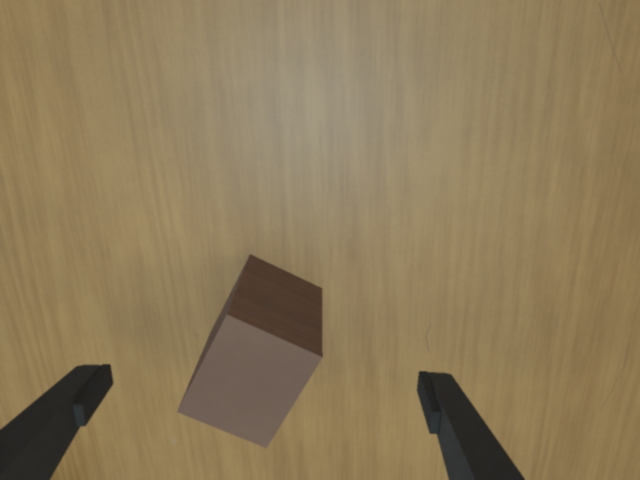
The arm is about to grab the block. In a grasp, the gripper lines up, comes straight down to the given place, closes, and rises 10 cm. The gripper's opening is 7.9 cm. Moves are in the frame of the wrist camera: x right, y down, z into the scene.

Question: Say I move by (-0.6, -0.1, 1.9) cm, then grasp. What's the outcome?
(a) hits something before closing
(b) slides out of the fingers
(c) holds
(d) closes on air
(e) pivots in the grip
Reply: c
